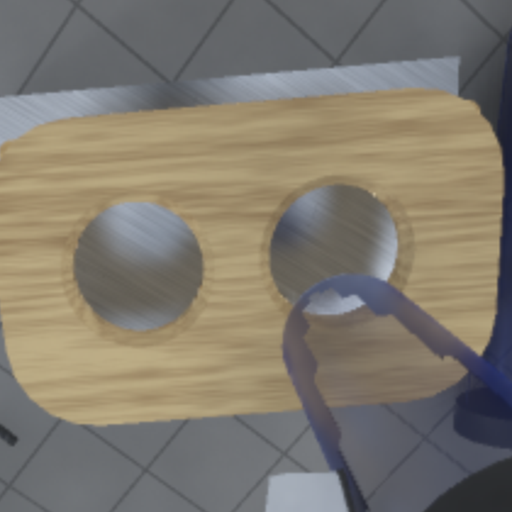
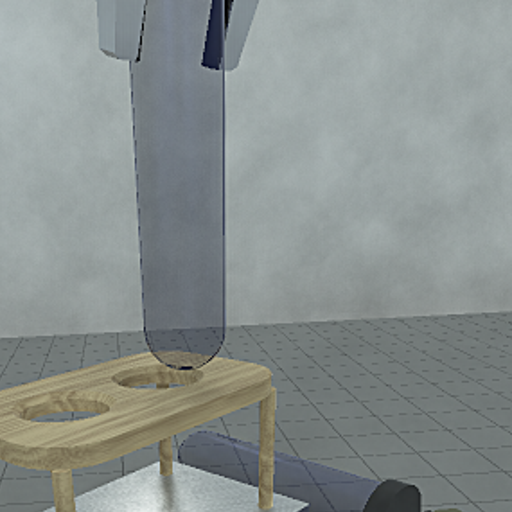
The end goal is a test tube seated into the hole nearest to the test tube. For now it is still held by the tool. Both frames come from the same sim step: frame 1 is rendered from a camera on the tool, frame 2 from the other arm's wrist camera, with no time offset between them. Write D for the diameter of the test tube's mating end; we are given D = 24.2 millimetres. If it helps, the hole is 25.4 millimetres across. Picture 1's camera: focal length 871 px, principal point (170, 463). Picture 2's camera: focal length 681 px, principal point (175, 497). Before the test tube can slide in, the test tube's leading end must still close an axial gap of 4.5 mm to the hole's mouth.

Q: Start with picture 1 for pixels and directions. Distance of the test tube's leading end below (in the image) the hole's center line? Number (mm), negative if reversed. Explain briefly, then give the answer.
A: Tip at (338, 327), hole at (337, 255)
Gap along the axis ≈ 4.5 mm
Pushed straight in, it lands at (334, 321)
Its miss has a component of 66.4 px toward the bottom of the picture
Scale that way ≈ 5.23 px/mm
Offset = 66.4 / 5.23 = 12.7 mm
=> 12.7
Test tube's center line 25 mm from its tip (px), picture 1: (365, 363)
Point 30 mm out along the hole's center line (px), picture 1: (370, 285)
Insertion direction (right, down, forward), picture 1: [0.00, -0.38, 0.93]
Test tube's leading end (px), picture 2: (185, 368)
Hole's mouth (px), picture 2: (158, 376)
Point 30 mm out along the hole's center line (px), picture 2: (153, 277)
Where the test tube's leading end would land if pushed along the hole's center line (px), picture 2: (186, 383)
